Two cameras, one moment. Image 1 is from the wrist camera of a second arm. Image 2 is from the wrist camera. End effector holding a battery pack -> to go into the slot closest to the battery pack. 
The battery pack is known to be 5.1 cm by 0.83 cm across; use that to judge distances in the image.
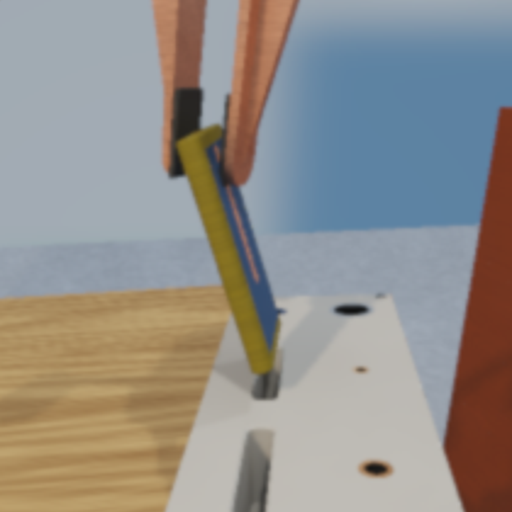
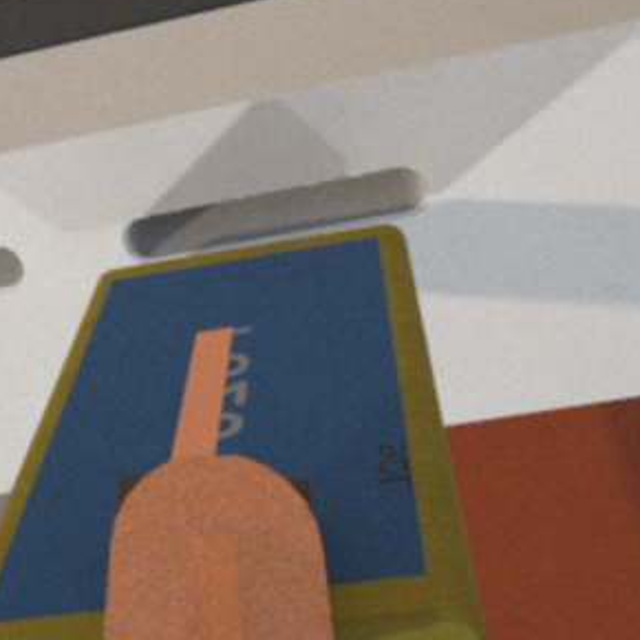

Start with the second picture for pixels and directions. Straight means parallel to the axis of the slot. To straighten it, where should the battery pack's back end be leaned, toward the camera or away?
It should be leaned away from the camera.

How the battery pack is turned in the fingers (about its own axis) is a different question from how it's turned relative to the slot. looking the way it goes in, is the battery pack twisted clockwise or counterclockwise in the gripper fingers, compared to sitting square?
counterclockwise

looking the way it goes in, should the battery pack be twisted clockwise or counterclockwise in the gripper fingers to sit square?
clockwise

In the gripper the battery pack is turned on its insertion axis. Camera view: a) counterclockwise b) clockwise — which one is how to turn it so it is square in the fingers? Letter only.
b

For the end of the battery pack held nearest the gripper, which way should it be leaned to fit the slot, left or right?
right

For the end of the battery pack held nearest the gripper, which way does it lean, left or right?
left

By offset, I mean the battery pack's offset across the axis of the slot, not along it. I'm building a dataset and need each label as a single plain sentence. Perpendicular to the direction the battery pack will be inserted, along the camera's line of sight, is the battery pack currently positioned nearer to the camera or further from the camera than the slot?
It is positioned further from the camera.

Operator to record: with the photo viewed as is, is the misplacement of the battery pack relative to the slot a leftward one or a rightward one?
Leftward

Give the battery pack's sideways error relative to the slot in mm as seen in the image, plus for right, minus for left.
-4 mm
